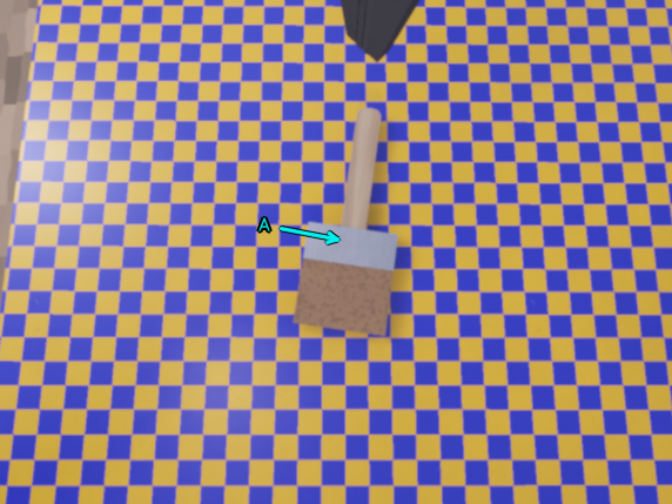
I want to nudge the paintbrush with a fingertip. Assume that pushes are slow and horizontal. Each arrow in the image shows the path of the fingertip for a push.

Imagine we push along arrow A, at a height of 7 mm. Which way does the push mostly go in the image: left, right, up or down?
right

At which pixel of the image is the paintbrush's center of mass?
(351, 242)

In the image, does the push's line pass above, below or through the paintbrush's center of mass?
Through it

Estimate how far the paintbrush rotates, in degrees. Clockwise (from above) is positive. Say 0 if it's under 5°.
0
